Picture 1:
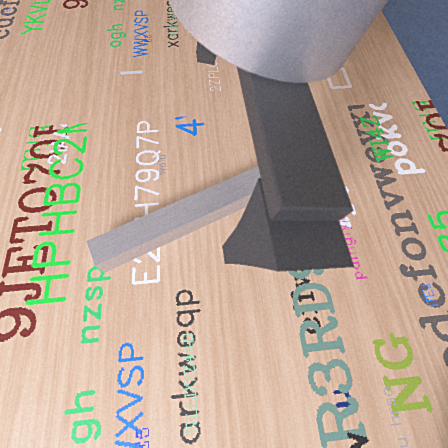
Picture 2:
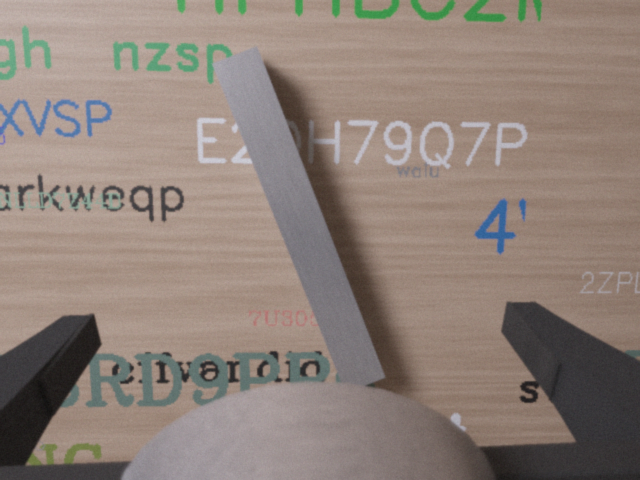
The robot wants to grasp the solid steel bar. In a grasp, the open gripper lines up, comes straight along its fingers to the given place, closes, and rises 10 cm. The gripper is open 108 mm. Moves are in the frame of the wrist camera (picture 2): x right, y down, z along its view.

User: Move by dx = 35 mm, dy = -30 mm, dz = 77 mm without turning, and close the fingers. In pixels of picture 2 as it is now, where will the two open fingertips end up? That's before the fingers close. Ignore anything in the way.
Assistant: (266, 224) and (509, 218)

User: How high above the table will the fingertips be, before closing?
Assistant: 5 mm

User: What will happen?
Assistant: It's held firmly, and lifts cleanly.
